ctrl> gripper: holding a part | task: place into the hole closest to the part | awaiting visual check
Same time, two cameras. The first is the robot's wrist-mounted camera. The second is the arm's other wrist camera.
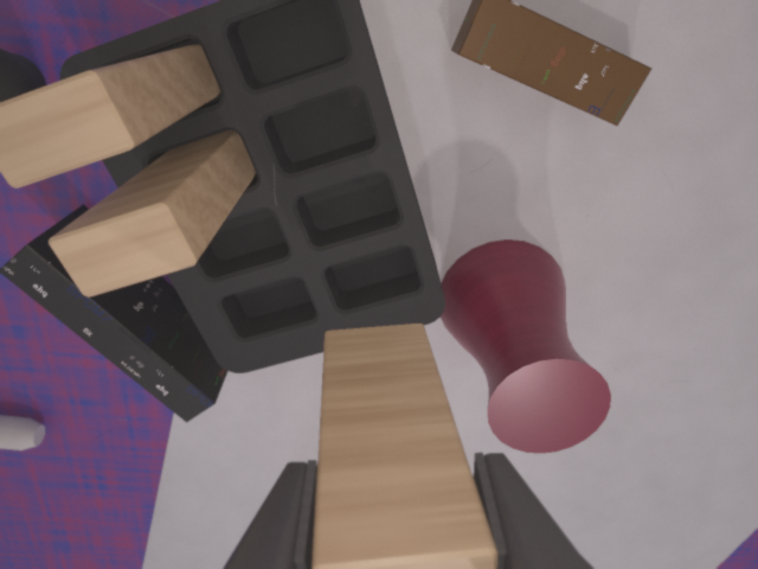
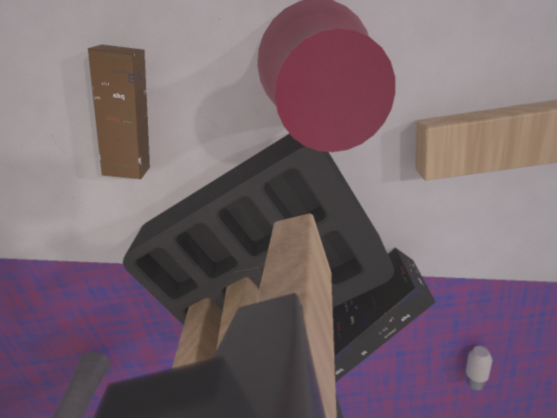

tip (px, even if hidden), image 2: [303, 248]
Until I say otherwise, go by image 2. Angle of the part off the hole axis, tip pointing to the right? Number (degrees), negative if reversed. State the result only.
6
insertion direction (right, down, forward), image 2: [-0.01, -0.48, 0.88]
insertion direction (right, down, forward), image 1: [-0.01, -0.48, 0.88]
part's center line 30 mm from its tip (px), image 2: [299, 292]
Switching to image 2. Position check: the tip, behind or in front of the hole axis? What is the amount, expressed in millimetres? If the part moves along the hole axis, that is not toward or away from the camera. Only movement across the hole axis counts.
in front, 1.0 mm
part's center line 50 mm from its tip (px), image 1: [389, 455]
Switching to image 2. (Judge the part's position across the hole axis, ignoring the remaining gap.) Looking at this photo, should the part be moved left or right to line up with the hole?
It should be moved left.
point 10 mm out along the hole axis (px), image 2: [296, 212]
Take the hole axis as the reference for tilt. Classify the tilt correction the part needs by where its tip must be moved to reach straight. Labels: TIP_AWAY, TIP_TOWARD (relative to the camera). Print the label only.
TIP_TOWARD
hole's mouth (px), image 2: [295, 203]
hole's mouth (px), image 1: [373, 280]
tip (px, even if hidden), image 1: [375, 349]
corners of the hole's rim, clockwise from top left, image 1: [321, 270], [409, 245], [423, 290], [339, 313]
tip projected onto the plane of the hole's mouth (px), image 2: [297, 201]
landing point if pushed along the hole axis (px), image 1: [375, 283]
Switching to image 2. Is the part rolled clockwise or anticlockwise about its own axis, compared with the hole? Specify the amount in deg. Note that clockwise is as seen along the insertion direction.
clockwise, 14 degrees
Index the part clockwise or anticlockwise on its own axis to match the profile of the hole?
anticlockwise
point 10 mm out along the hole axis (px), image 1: [373, 293]
